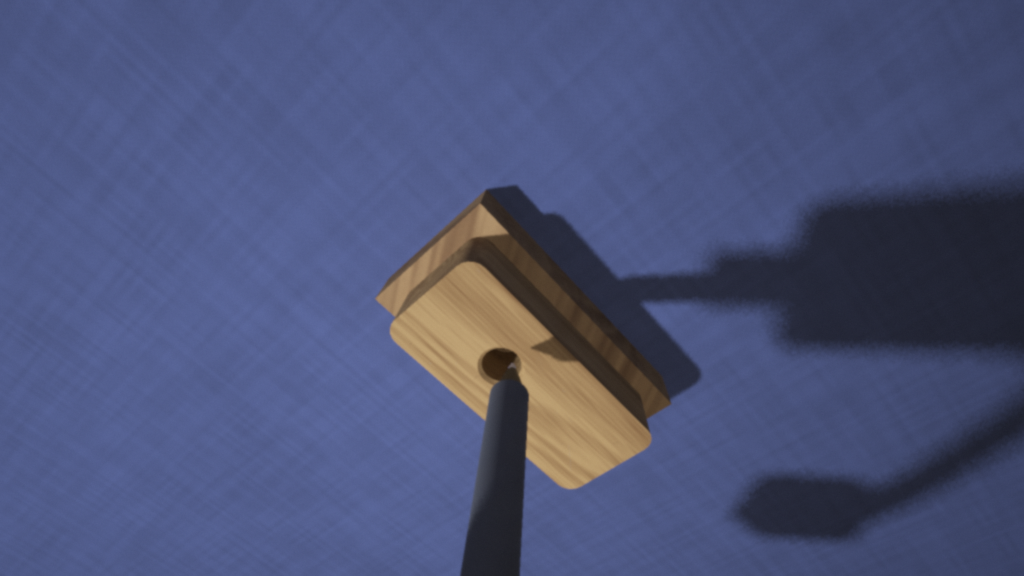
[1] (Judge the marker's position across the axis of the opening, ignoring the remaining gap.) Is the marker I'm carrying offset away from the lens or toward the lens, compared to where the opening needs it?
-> It's offset toward the lens.

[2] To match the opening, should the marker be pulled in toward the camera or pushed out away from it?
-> Pushed out

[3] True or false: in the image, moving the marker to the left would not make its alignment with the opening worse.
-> True
